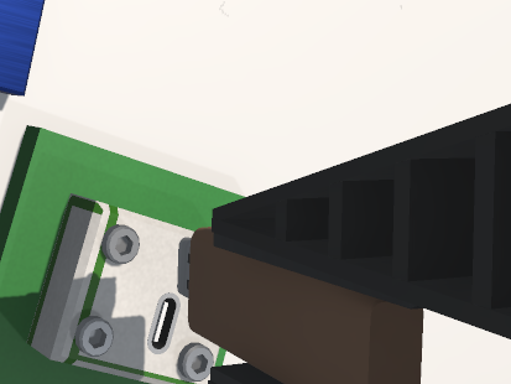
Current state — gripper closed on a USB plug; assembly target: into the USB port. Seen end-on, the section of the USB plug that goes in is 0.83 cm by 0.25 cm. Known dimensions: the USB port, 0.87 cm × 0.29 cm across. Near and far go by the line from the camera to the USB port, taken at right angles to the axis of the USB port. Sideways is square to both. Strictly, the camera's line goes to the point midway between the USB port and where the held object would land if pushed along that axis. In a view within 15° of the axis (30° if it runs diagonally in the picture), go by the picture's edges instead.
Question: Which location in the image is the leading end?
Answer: [184, 265]
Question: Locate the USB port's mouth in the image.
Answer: [163, 323]
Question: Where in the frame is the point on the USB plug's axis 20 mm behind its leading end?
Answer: [272, 305]
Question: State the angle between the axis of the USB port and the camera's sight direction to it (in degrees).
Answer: 36
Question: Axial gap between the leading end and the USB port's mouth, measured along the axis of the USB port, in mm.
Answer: 20 mm
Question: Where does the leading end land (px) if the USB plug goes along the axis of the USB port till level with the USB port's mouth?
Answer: [114, 239]
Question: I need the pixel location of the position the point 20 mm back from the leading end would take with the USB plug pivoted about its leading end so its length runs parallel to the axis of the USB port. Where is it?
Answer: [280, 301]
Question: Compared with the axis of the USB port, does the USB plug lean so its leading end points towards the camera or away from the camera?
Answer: Away
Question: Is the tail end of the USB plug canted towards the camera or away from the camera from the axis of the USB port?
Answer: Towards
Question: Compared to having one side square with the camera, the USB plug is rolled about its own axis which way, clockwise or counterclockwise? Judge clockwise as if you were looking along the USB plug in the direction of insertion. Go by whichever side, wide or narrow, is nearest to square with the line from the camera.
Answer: Counterclockwise
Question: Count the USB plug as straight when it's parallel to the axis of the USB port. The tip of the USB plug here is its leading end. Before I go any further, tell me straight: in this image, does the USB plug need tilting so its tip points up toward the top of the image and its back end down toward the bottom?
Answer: No
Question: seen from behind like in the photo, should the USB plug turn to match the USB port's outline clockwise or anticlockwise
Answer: clockwise
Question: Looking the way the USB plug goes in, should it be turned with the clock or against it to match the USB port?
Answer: With it
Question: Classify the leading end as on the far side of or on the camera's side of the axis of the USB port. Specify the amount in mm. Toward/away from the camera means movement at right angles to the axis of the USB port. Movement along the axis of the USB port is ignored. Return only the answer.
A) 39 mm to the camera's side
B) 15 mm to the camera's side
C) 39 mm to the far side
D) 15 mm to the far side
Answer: B
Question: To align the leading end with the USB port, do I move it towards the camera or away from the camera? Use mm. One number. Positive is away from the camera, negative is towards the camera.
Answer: +15
